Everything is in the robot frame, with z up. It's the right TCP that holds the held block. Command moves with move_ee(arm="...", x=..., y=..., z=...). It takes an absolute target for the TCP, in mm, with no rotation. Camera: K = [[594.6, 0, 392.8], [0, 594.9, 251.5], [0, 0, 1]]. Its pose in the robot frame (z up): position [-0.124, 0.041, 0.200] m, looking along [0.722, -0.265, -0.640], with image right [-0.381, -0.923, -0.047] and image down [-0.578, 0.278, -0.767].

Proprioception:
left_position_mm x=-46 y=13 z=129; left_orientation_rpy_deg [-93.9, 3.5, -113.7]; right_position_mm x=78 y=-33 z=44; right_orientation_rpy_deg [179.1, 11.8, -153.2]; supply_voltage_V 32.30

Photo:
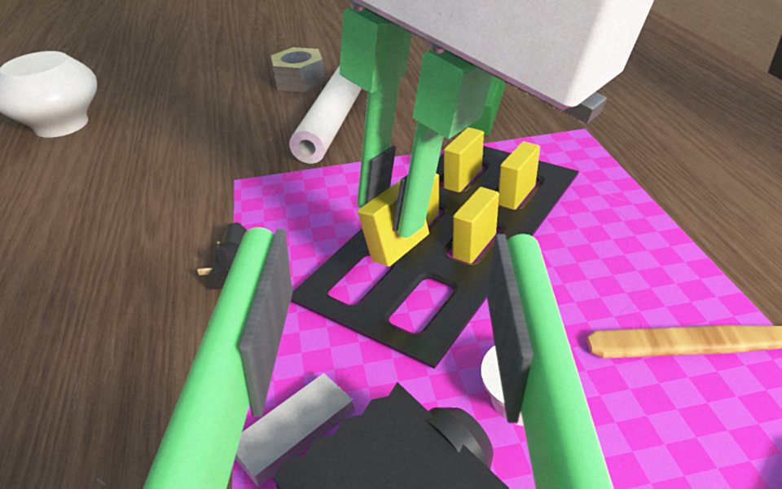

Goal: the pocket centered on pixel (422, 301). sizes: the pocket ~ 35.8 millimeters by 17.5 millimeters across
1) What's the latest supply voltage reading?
32.30 V
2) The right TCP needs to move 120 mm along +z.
move_ee(arm="right", x=78, y=-33, z=164)
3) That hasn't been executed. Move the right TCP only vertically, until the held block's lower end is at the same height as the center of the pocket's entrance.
move_ee(arm="right", x=78, y=-33, z=22)
